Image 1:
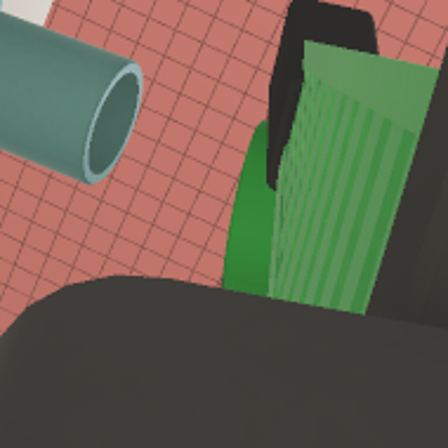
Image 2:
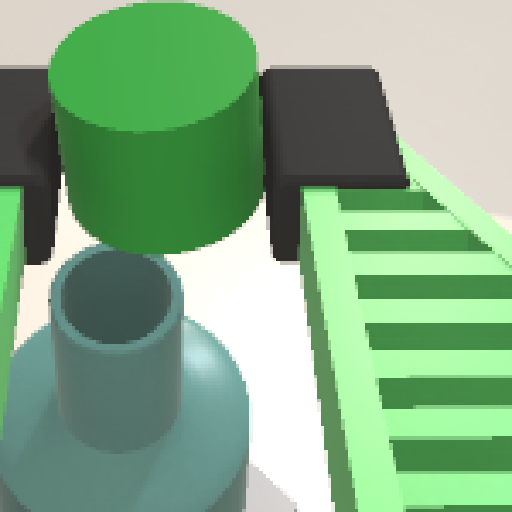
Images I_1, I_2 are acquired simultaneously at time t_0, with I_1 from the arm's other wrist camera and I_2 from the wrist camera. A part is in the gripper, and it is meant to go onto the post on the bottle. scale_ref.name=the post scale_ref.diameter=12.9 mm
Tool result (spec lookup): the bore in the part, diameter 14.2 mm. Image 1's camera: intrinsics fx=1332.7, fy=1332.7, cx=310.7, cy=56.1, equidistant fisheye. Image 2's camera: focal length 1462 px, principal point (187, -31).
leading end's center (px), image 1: (243, 208)
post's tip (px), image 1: (114, 123)
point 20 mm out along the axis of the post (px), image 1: (304, 196)
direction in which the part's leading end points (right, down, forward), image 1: [-0.98, -0.19, 0.09]
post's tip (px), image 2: (116, 295)
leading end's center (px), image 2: (166, 186)
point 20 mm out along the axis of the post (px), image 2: (111, 159)
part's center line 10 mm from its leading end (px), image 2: (156, 98)
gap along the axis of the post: 14.1 mm
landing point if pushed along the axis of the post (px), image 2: (166, 278)
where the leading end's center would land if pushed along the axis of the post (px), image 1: (114, 158)
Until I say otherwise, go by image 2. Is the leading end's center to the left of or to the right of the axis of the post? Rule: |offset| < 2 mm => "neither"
right
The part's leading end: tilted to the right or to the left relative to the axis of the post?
right
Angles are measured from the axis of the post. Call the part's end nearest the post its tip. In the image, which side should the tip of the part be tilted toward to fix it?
Left
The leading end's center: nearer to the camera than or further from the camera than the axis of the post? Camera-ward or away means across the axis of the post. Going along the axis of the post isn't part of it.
further
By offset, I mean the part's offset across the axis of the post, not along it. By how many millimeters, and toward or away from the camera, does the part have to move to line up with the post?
1.7 mm toward the camera.
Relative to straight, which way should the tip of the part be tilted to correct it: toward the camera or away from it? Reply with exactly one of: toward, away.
away
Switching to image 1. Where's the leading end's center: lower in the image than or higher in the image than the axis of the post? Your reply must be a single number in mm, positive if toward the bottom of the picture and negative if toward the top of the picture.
3.2
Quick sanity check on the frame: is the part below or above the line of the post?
Below
